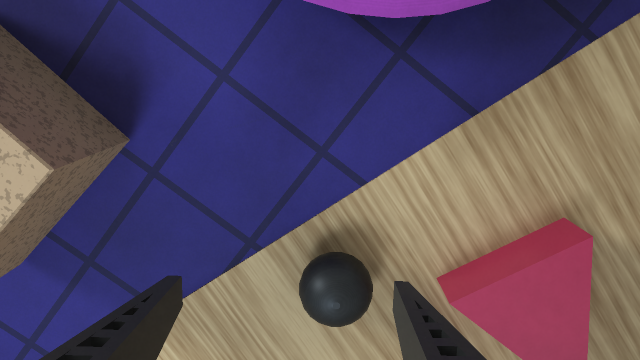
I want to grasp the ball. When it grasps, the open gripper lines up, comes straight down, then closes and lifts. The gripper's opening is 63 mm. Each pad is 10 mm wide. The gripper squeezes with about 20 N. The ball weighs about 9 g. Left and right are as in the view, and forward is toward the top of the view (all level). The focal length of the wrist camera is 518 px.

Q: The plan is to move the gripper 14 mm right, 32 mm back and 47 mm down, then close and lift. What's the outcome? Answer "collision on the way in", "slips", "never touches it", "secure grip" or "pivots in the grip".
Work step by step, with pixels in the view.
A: Open fingertips: [253, 315] and [411, 319]
Their height above the table: 25 mm
Way in: clear.
The fingers overlap it by 5 mm from their tips.
They meet a corner or a slope.
That's too steep for friction to hold.
Answer: slips

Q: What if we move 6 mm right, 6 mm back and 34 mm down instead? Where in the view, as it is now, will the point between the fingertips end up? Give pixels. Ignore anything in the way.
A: [312, 269]
